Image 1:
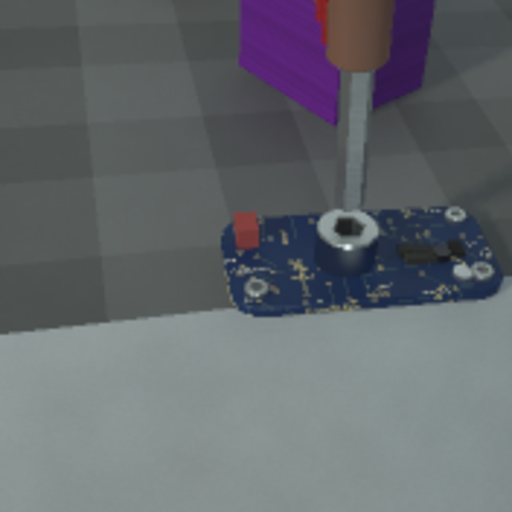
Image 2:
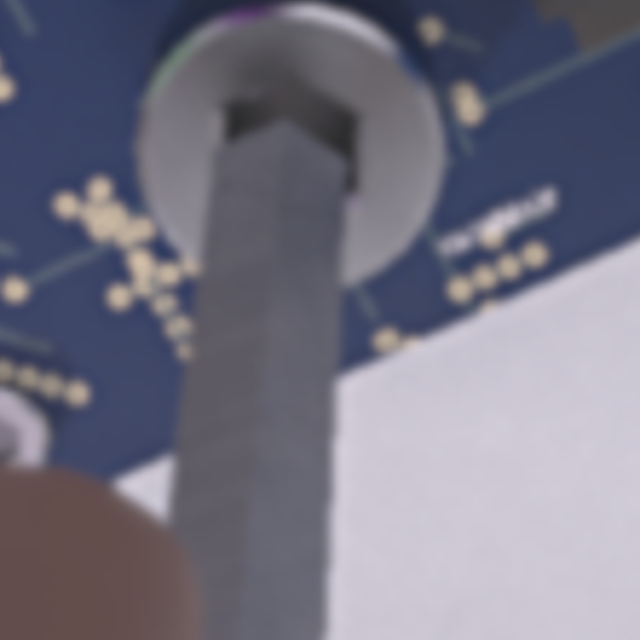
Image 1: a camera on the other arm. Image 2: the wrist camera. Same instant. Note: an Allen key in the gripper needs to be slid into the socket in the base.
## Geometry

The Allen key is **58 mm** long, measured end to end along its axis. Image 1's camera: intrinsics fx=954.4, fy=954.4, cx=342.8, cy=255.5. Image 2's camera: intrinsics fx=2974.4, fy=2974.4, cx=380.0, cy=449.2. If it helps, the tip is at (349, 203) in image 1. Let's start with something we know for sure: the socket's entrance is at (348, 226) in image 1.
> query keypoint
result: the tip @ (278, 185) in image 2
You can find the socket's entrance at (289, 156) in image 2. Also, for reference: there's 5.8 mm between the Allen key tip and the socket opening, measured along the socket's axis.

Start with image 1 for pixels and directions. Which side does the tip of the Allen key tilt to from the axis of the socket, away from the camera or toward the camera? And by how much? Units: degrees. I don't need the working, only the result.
away, 5.8°
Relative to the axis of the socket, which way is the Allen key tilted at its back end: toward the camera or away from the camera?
toward
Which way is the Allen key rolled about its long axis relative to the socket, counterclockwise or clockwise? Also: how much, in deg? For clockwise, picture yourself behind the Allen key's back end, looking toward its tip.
clockwise, 2.5°
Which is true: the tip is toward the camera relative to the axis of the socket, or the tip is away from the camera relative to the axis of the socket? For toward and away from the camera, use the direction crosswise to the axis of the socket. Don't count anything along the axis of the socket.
away
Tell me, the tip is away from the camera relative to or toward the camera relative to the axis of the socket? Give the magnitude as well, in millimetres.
away, 1 mm
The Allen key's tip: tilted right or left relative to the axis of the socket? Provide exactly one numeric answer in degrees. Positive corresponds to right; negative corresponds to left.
2.2
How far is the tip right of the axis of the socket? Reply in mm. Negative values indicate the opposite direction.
0
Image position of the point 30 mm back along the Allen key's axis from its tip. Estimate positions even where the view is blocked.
(356, 90)
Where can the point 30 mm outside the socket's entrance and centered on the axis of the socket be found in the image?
(361, 110)
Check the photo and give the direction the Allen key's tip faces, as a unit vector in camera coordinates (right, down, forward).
[-0.04, 0.70, 0.72]
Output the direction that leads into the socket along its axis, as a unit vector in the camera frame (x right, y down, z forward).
[-0.09, 0.76, 0.64]
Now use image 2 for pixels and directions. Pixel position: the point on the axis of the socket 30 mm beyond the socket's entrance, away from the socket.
(275, 432)
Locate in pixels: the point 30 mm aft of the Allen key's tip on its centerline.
(244, 565)
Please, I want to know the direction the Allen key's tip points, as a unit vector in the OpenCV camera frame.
[0.01, -0.52, 0.86]
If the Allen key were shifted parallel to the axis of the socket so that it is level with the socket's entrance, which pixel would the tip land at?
(280, 141)
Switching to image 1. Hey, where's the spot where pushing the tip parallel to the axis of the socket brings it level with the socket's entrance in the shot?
(347, 224)
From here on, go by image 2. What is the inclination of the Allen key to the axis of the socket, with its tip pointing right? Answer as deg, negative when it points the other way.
0.7
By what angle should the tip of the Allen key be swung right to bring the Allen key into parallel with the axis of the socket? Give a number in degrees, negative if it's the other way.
-0.7
